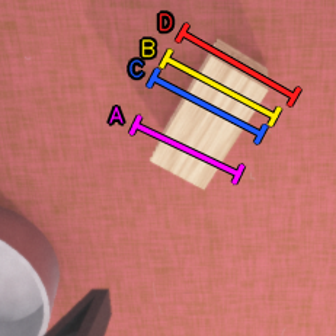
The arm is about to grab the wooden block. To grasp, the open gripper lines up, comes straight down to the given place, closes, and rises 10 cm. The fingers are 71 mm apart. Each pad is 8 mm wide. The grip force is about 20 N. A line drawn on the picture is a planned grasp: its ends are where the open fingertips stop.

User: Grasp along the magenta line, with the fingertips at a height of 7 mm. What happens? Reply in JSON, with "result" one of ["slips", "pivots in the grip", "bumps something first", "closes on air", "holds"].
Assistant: {"result": "holds"}
